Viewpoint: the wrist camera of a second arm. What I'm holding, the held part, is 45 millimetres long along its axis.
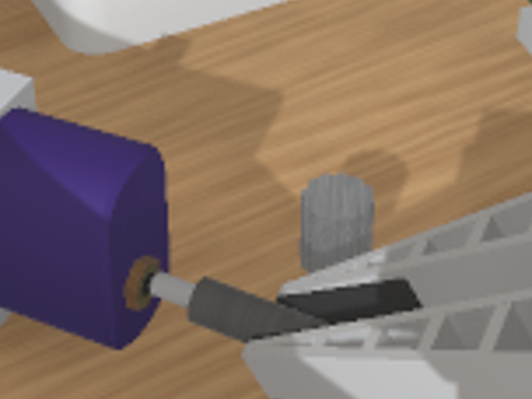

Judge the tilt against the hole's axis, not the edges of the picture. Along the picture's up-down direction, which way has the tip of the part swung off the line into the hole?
Upward
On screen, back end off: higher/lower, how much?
Lower, 2°
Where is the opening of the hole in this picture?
(147, 284)
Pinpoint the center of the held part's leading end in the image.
(153, 281)
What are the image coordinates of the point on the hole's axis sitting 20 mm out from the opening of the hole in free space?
(229, 312)
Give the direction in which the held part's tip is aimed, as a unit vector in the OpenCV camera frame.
[-0.87, -0.29, 0.41]
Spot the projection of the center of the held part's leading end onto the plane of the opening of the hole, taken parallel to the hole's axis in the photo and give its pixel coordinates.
(147, 279)
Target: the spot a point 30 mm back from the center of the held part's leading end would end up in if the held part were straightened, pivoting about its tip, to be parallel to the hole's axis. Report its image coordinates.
(279, 324)
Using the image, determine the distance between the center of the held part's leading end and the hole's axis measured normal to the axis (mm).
1.6 mm
